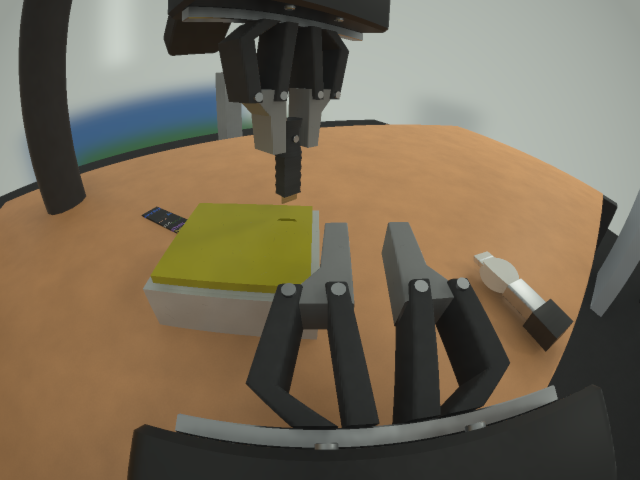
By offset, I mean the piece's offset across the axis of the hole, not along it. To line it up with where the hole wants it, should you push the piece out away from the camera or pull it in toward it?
Pull in
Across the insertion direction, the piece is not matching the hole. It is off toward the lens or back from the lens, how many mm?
Back from the lens, 6.4 mm.
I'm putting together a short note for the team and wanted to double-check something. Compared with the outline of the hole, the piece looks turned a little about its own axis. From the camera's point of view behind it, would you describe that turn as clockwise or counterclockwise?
Counterclockwise
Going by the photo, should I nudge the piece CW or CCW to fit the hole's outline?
Nudge it 45° CW.
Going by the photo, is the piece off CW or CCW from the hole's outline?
It's off 45° CCW.
